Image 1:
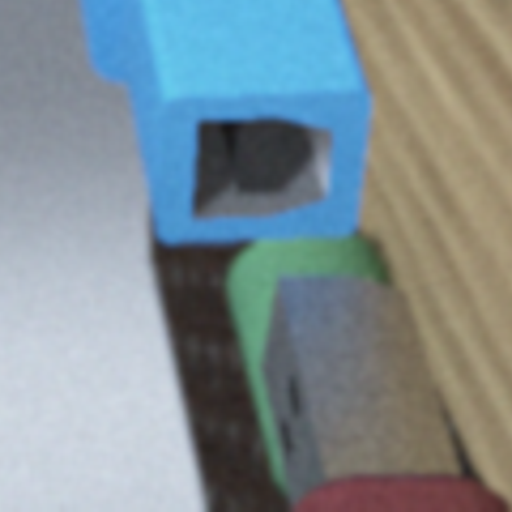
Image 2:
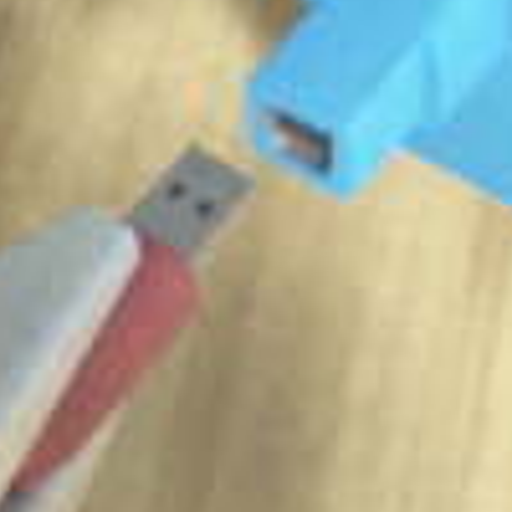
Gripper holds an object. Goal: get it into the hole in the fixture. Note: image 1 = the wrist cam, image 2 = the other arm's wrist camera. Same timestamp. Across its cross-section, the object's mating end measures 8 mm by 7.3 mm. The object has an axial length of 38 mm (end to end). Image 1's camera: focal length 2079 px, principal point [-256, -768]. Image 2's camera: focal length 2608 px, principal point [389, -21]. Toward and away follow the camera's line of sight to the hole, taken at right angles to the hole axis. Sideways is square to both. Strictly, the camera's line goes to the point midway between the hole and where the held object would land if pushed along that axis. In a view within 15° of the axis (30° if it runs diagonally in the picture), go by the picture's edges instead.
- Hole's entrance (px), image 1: [262, 168]
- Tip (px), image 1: [332, 319]
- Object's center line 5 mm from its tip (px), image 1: [355, 405]
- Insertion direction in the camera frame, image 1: [0.00, -0.47, 0.88]
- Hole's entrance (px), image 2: [298, 141]
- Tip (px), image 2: [226, 182]
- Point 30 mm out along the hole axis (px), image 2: [112, 355]
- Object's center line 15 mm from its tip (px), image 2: [133, 286]
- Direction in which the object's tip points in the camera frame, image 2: [0.56, -0.62, 0.54]
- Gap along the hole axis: 6.4 mm
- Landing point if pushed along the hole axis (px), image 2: [263, 140]
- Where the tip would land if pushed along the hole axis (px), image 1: [305, 217]

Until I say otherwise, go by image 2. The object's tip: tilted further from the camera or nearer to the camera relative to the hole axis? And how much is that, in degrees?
0 deg

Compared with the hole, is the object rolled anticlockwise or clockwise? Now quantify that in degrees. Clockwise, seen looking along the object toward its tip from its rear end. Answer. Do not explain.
Clockwise, 3 deg

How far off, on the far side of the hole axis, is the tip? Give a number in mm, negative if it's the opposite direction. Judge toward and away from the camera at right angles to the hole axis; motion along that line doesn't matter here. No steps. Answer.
4.5

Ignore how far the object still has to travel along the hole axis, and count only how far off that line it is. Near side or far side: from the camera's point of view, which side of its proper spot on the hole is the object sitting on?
Far side
